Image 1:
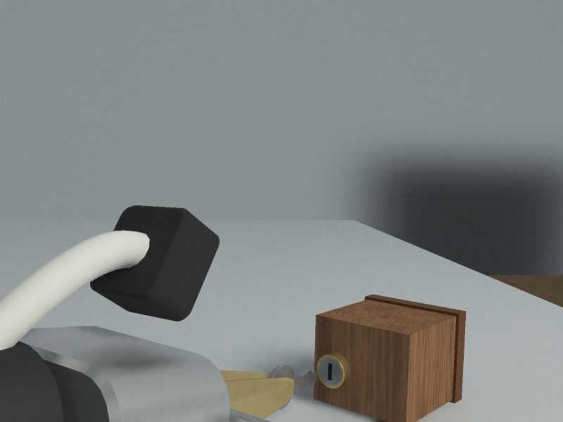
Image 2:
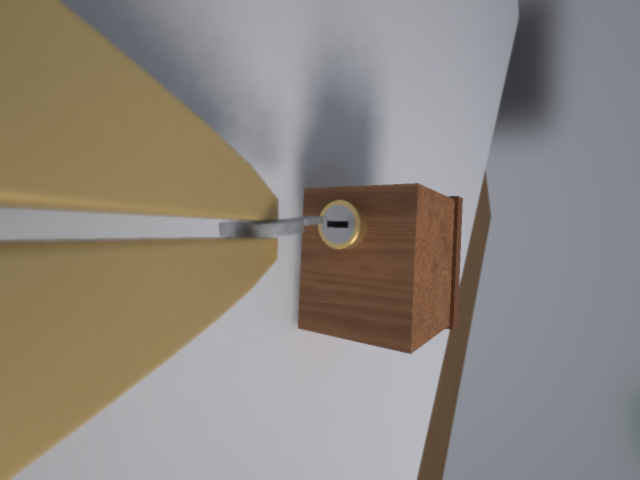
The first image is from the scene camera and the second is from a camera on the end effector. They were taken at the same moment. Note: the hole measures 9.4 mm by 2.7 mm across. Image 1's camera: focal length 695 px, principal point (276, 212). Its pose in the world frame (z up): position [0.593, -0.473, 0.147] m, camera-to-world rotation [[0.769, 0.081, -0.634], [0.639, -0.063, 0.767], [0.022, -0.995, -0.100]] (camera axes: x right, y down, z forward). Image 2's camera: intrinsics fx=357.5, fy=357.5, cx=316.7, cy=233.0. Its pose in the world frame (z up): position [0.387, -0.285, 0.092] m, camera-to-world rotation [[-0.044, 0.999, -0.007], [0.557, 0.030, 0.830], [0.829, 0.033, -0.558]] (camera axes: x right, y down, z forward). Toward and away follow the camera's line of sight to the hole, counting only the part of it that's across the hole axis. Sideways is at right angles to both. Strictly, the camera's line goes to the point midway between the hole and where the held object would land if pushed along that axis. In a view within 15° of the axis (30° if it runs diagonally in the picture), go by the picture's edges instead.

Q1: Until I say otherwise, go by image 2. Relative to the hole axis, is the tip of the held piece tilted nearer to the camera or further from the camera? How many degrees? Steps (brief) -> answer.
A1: Tip at (322, 218)
30 mm back along its center line: (274, 225)
If it were straight, that would be at (263, 211)
The difference has a component of 10.6 px nearer to the camera
At about 2.71 px/mm, that's 10.6 / 2.71 = 3.9 mm
Its back end leans asin(3.9 / 30) = 7° that way, so its tip points further from the camera
So: 7° further
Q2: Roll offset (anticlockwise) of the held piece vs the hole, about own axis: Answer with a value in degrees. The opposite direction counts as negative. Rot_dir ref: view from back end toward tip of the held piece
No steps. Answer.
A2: 1
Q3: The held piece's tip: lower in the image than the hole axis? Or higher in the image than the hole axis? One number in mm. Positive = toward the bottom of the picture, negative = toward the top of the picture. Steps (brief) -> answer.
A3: Tip at (322, 218), hole at (337, 224)
Gap along the axis ≈ 11.3 mm
Pushed straight in, it lands at (338, 220)
Its miss has a component of 3.7 px toward the top of the picture
Scale that way ≈ 2.65 px/mm
Offset = 3.7 / 2.65 = 1.4 mm
So: -1.4
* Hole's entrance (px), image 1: (329, 371)
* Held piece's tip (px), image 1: (315, 375)
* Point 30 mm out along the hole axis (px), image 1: (296, 385)
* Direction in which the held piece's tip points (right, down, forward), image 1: [0.53, 0.05, 0.85]
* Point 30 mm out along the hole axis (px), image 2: (287, 219)
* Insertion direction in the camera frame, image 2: [0.56, 0.03, 0.83]
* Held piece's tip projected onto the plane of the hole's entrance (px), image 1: (327, 370)
